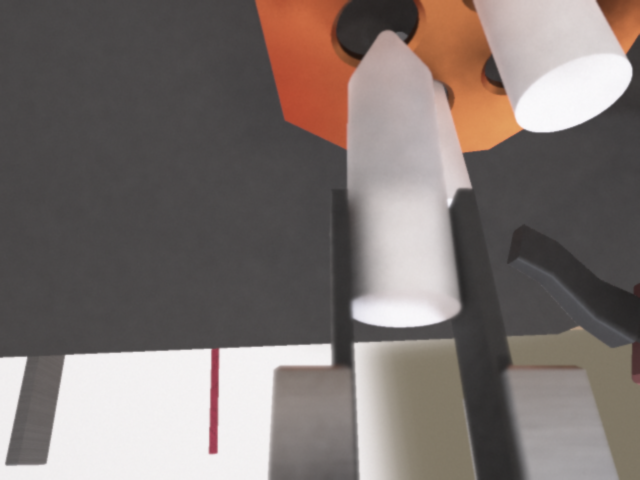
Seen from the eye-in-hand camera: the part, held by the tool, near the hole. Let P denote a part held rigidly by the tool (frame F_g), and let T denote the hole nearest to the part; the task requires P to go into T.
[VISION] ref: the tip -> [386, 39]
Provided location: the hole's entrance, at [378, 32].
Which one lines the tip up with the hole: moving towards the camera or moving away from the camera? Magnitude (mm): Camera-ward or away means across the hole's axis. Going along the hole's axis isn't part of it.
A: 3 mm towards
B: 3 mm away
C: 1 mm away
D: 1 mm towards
D

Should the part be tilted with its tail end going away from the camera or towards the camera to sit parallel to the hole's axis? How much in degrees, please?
Away, 4°

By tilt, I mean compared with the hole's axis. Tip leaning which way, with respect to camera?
Away from the camera.

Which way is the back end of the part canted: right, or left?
It's canted left.

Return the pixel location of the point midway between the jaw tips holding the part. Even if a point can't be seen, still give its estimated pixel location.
[395, 209]

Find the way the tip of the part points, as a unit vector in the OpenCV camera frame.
[0.03, -0.88, 0.47]

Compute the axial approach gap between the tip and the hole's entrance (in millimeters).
3 mm

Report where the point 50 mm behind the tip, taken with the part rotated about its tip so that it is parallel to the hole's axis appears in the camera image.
[413, 161]

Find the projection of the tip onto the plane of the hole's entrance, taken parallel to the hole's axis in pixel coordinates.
[385, 32]
